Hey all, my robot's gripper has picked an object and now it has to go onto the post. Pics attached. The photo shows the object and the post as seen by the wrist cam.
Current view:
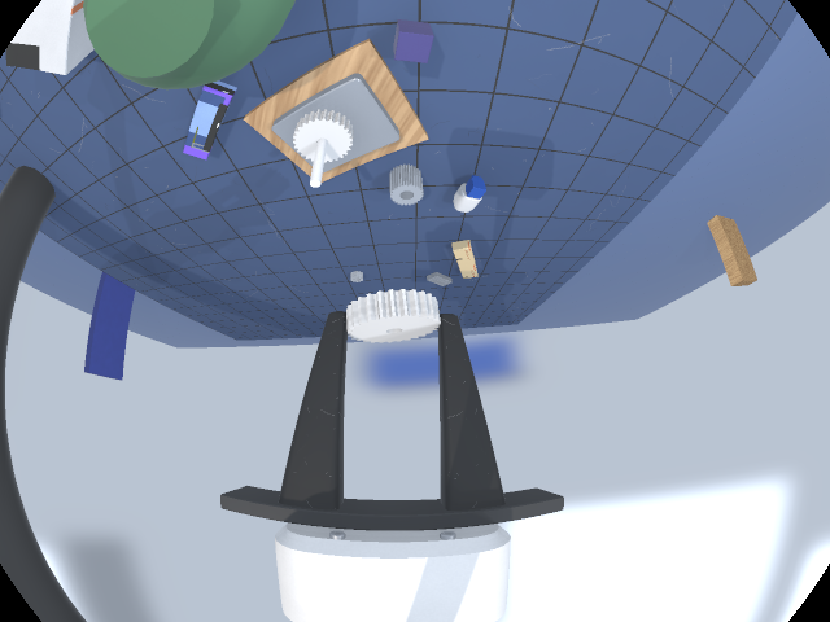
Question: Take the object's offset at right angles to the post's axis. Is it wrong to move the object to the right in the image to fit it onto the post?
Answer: Yes
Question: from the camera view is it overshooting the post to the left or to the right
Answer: to the right
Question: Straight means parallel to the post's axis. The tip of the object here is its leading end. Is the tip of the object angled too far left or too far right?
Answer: Too far left
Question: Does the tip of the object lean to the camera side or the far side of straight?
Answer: It leans to the far side, by 2.3°.
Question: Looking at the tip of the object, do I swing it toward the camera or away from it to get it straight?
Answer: Toward
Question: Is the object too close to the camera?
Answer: Yes.
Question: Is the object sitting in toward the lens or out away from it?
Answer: in
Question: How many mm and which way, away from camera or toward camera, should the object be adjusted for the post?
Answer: 10.9 mm away from the camera.
